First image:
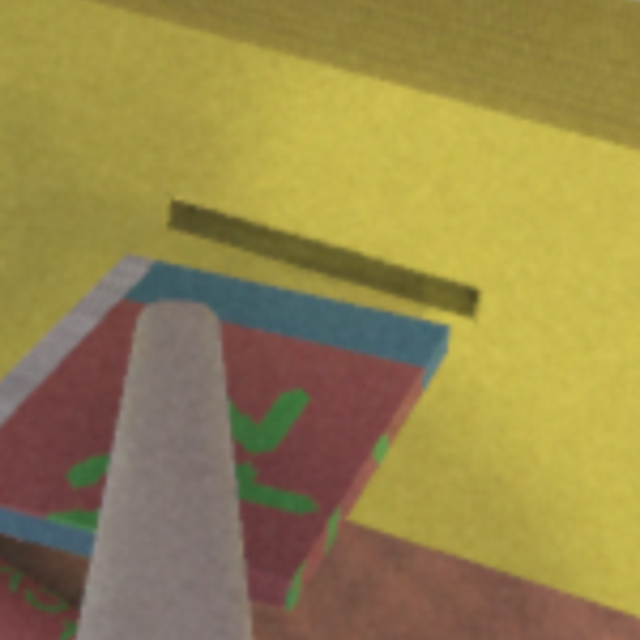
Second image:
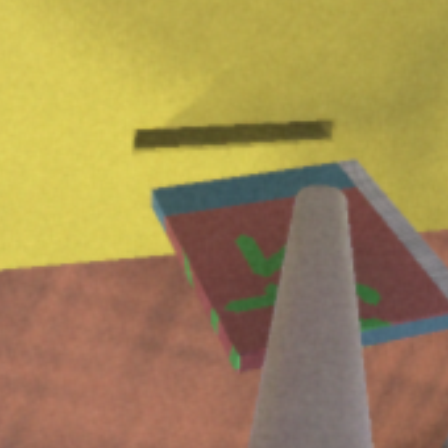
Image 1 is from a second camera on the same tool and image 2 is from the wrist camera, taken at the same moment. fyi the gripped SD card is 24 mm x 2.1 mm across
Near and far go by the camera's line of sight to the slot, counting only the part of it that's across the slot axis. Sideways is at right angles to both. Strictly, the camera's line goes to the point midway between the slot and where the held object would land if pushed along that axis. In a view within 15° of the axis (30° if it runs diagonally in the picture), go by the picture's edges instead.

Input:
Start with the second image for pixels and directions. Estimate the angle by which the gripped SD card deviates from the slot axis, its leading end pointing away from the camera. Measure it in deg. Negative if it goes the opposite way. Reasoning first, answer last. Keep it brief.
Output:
If it were straight, the gripped SD card would be seen about 33° from end-on
It's seen about 33° from end-on
Its rear end leans 33 - 33 = 0°
Answer: 0
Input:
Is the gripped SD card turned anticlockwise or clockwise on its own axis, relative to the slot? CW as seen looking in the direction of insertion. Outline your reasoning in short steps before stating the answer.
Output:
Across its leading end, its midline runs from (150, 196) to (354, 166)
Matched to the slot, that would run from (150, 188) to (354, 174)
So it's rolled about 5° anticlockwise
Answer: anticlockwise
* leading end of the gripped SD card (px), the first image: (284, 300)
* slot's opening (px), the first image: (317, 259)
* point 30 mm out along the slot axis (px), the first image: (157, 461)
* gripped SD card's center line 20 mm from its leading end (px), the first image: (173, 440)
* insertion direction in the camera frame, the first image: [0.34, -0.34, 0.88]
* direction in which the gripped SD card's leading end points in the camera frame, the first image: [0.34, -0.34, 0.88]
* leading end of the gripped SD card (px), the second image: (255, 180)
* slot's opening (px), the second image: (237, 135)
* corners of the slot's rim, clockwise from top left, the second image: (136, 130), (334, 120), (332, 139), (134, 150)
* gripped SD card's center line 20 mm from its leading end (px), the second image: (317, 272)
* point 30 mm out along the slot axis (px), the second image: (327, 264)
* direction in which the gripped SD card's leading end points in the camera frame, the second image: [-0.40, -0.37, 0.84]
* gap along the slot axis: 9.2 mm
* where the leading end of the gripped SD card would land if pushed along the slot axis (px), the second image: (232, 145)
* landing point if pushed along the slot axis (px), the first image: (327, 246)
